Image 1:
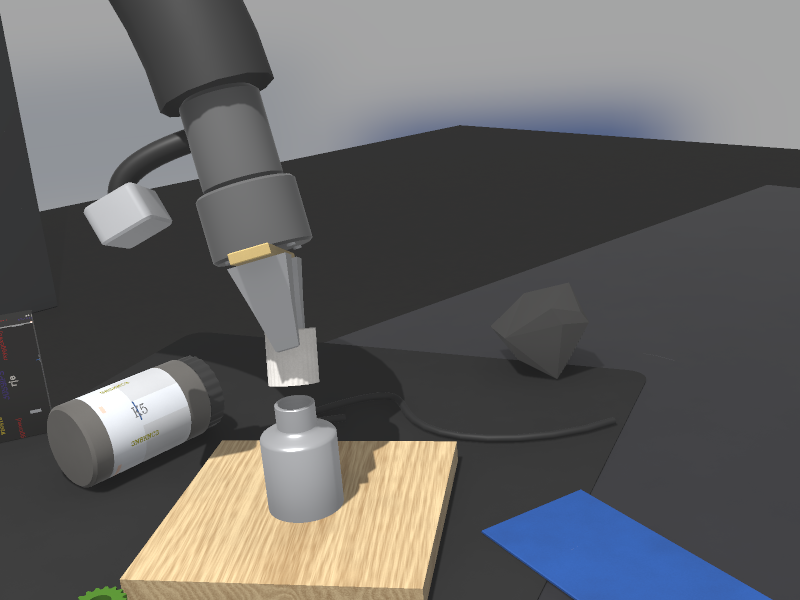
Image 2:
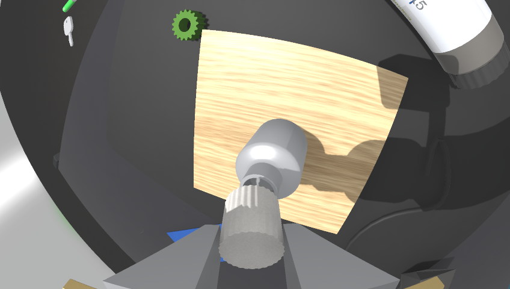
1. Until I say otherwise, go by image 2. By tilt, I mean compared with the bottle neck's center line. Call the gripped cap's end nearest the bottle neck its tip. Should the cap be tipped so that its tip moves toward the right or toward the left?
Its tip should move toward the right.
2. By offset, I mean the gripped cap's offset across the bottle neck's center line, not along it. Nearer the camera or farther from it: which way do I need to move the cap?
Nearer the camera.
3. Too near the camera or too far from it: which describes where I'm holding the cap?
Too far from it.
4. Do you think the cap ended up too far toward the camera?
No
